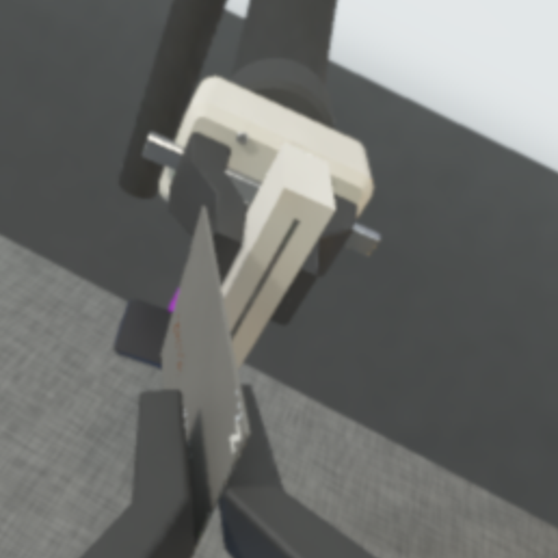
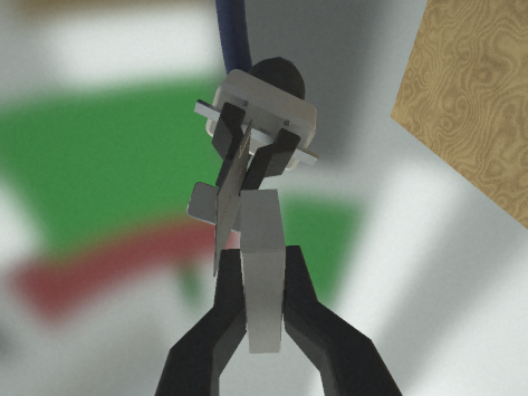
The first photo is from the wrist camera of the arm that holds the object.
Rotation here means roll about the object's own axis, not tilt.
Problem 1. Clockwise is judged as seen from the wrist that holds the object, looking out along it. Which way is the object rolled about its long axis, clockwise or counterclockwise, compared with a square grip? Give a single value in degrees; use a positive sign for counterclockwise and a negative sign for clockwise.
-16
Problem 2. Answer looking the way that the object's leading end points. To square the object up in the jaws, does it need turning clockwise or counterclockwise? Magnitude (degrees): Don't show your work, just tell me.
16 deg counterclockwise
